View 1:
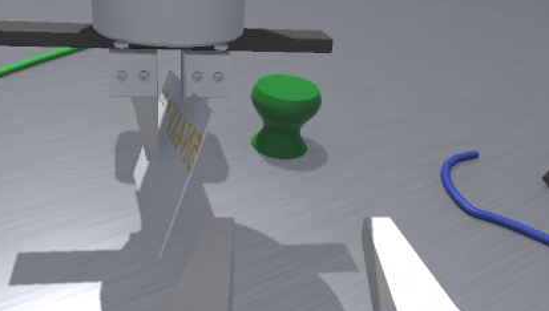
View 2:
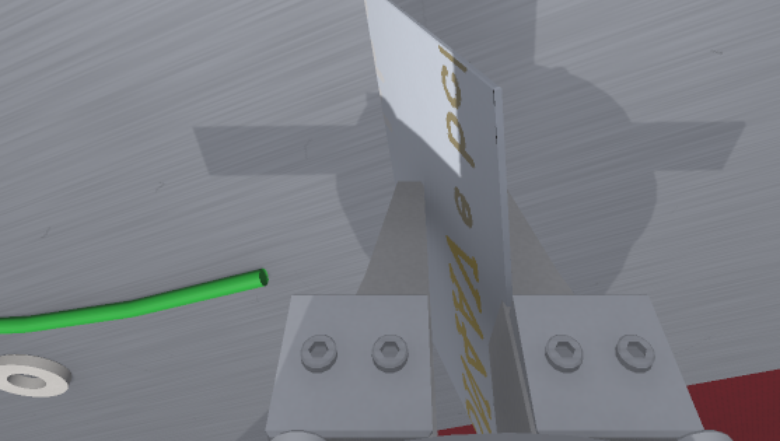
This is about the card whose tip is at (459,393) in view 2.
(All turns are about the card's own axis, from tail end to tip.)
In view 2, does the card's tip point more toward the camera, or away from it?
away
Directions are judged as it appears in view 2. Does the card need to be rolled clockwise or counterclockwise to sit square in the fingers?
clockwise
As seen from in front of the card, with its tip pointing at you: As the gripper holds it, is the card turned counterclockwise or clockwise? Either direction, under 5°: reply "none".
clockwise
